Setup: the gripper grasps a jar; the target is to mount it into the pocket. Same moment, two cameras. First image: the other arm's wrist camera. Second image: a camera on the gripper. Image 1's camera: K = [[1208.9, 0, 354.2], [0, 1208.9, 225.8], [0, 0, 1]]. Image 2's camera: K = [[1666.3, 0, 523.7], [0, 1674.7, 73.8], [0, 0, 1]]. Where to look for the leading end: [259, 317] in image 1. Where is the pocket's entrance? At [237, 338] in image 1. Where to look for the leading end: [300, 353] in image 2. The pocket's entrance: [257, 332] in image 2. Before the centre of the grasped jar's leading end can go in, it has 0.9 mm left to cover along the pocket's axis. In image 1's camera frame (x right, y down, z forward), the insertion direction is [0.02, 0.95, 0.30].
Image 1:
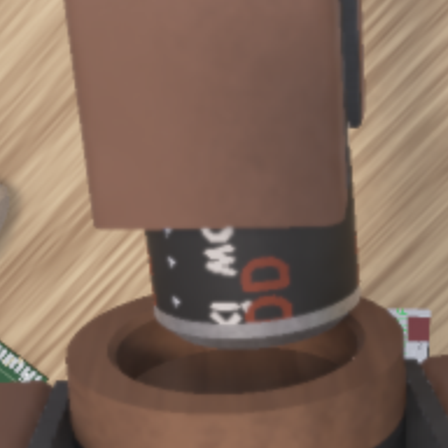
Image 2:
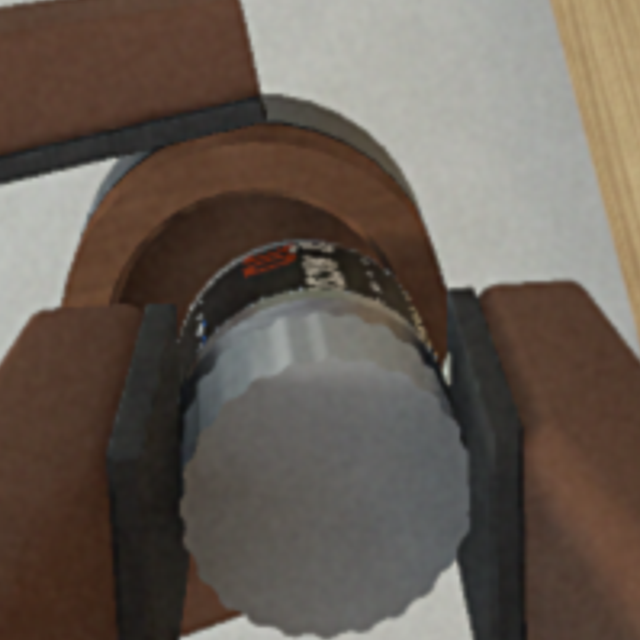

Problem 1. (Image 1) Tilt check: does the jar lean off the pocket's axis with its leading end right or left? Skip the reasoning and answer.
right
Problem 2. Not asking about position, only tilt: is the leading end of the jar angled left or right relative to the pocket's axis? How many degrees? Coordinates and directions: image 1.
right, 3°
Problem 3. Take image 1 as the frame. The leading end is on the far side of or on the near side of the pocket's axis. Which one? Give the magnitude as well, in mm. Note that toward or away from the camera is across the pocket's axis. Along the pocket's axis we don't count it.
far side, 3.6 mm
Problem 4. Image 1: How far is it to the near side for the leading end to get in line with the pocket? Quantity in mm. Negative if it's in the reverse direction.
3.6
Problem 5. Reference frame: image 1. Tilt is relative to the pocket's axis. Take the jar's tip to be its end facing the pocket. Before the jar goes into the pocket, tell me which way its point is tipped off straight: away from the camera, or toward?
Toward
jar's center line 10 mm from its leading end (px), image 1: [251, 233]
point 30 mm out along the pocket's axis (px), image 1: [223, 71]
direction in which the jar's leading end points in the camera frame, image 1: [0.07, 0.96, 0.27]
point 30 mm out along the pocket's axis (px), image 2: [260, 464]
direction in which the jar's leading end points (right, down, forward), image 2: [-0.19, -0.14, 0.97]
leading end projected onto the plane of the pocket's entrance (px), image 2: [300, 349]
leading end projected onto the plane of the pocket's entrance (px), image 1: [260, 325]
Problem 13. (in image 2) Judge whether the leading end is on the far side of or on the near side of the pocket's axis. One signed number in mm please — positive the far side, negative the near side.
2.1
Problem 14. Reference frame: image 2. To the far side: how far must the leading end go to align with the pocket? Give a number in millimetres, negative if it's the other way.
-2.1
